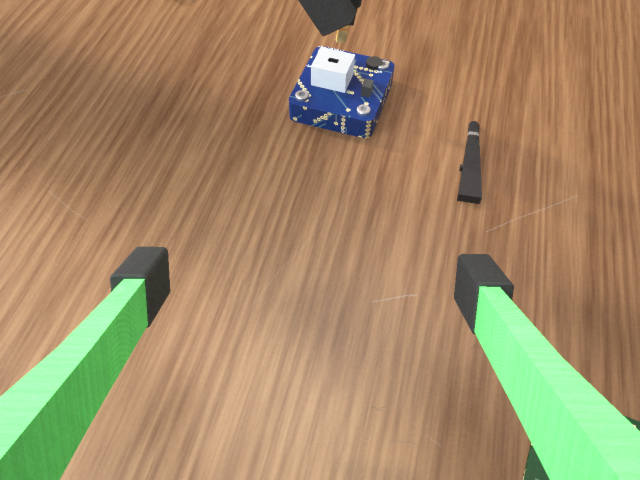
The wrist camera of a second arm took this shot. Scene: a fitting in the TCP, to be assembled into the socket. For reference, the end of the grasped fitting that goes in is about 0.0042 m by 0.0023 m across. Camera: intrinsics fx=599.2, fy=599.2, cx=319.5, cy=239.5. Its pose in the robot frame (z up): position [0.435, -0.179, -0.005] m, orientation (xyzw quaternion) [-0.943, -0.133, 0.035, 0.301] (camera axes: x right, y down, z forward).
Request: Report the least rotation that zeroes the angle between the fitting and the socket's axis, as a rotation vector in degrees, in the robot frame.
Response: [-1, -8, 0]

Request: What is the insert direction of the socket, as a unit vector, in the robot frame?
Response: [0.00, 0.00, -1.00]

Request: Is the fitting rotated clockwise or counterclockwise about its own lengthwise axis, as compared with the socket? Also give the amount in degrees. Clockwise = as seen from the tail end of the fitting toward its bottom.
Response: Can't tell exactly from this view: probably between 7.0 degrees clockwise and 32.0 degrees counterclockwise. A closer look or another angle would help.

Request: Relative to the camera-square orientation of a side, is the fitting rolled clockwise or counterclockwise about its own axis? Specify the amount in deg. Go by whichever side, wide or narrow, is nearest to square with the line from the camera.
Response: Hard to tell from this view: probably between 6.0 degrees counterclockwise and 45.0 degrees counterclockwise. A closer look or another angle would help.

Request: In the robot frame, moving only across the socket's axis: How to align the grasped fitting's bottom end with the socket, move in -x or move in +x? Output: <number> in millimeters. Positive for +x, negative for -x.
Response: -2.9

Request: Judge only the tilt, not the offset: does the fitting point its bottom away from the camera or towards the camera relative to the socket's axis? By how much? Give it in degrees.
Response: Unclear from this view: probably between 14.0 degrees towards and 16.0 degrees away. I'd look again from closer, or from another side.

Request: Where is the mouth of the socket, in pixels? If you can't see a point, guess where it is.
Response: (333,60)

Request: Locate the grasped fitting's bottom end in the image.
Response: (340,40)

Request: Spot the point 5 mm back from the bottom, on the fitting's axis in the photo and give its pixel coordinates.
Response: (342,31)

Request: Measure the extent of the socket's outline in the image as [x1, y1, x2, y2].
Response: [327, 57, 338, 63]

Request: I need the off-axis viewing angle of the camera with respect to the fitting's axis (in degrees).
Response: 51.0 degrees

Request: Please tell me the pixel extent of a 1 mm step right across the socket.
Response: 2.3

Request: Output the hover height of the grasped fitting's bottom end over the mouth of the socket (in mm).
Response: 10.9 mm

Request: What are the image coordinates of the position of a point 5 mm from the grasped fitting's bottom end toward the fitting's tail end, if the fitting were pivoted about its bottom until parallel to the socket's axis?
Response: (341,30)

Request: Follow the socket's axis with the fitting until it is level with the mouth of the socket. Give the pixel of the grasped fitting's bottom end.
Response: (339,61)

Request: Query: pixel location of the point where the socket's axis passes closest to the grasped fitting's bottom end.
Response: (334,39)

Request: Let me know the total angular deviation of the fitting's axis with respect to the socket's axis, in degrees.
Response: 7.7 degrees
